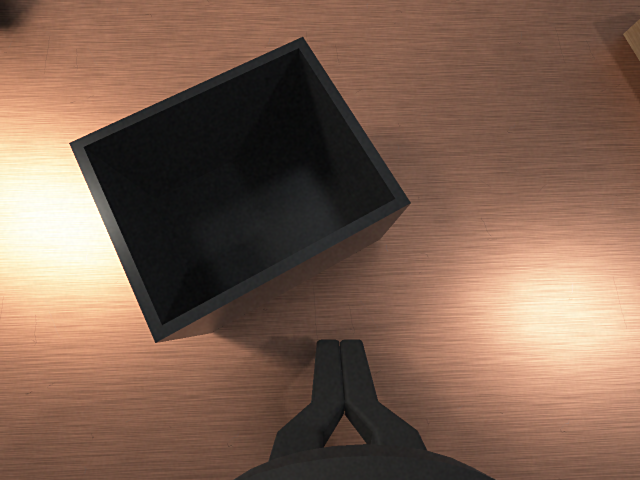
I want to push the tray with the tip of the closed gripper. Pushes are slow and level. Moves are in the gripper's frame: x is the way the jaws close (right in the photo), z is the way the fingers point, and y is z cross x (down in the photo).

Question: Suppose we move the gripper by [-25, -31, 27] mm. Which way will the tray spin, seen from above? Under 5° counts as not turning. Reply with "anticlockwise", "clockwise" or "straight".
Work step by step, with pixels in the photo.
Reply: The push goes from [339, 347] to [283, 251].
In the photo, it goes mostly up.
The center of mass is at [254, 203].
The push's line passes through the center of mass.
Pushing up, through the center of mass, slides it with almost no turn.
Answer: straight
